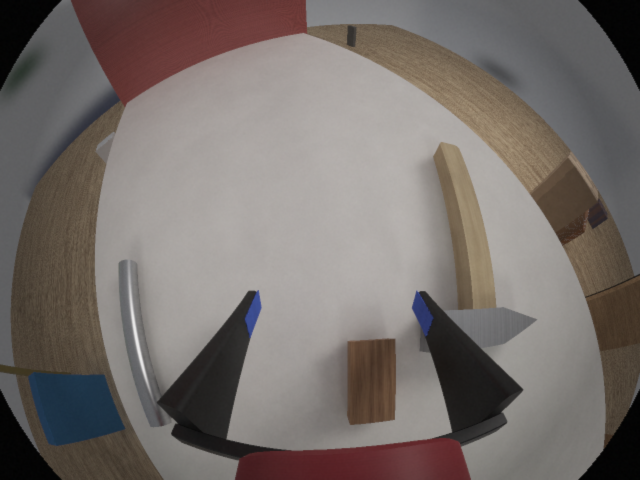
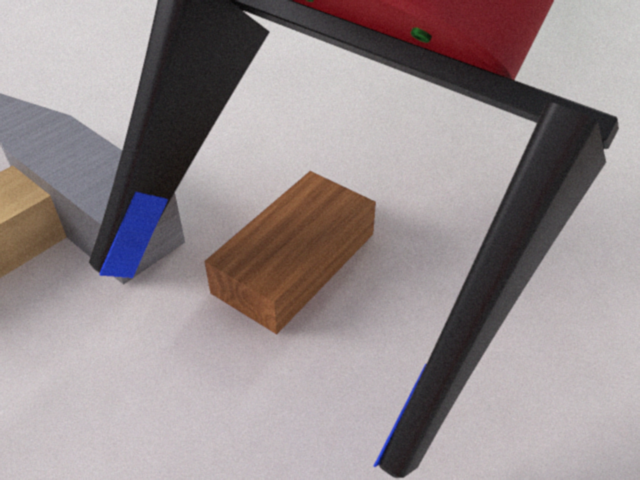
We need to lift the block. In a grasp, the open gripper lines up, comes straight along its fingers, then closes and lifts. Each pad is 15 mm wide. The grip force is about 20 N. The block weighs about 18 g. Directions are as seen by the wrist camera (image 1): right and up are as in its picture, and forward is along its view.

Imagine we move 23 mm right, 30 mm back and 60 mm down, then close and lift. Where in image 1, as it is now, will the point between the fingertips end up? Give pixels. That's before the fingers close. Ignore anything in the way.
(377, 403)

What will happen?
The fingers miss it, and close on air.

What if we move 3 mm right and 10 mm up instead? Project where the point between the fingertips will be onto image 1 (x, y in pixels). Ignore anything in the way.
(344, 286)
